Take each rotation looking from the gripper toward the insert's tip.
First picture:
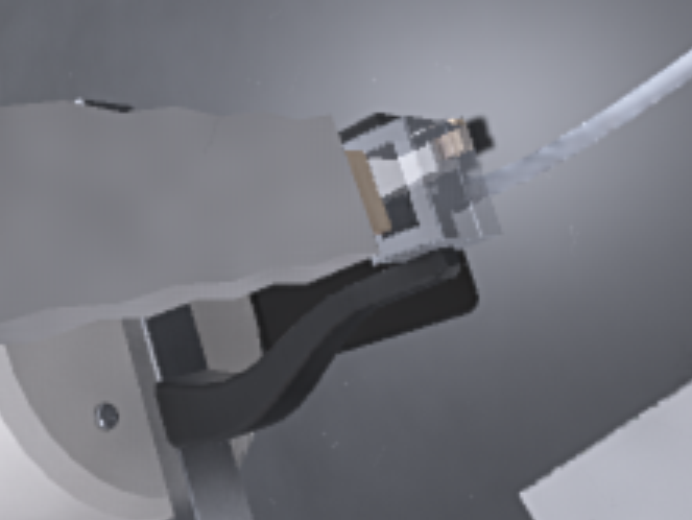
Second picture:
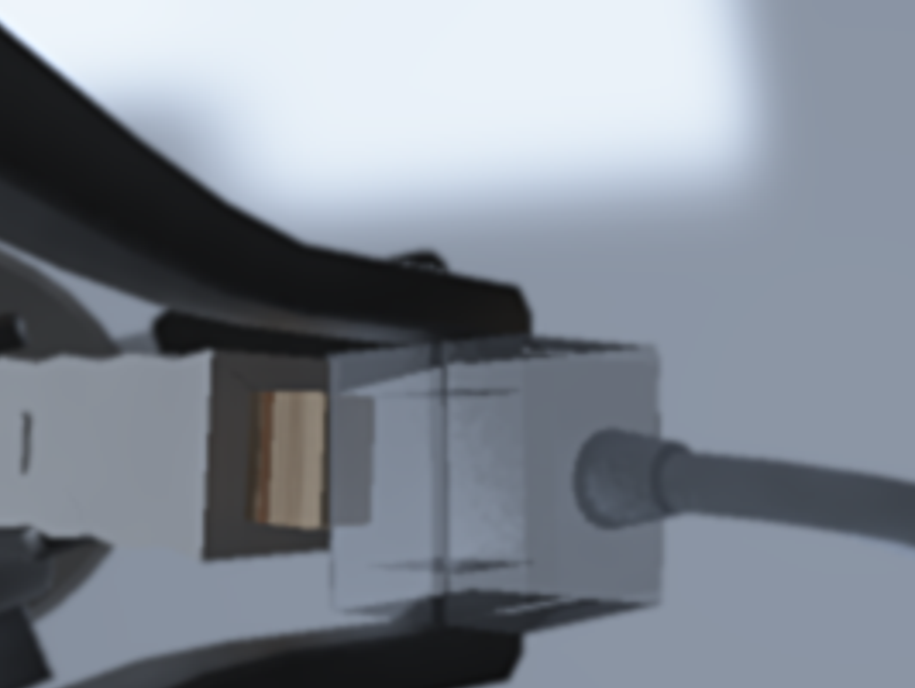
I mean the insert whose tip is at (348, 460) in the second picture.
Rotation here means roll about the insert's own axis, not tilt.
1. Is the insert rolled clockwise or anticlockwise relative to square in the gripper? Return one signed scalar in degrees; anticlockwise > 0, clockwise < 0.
19
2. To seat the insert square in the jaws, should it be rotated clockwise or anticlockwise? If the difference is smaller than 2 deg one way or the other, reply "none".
Clockwise
